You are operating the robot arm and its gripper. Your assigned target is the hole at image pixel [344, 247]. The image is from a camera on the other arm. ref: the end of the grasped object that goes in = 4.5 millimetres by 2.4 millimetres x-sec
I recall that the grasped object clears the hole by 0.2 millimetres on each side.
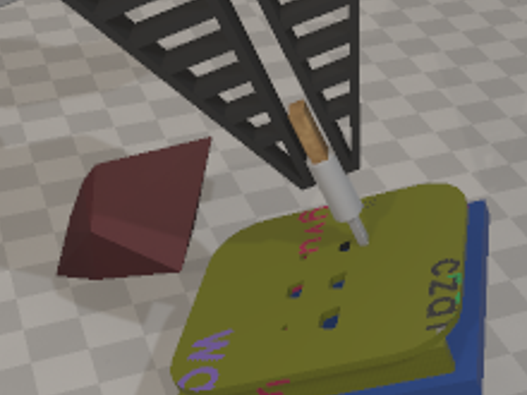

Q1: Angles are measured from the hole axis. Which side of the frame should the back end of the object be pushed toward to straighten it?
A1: Right

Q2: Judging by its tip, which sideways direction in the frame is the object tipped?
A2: Right

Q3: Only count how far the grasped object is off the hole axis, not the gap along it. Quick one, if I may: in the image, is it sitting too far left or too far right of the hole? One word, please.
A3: right

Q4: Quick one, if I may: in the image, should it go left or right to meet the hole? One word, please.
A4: left
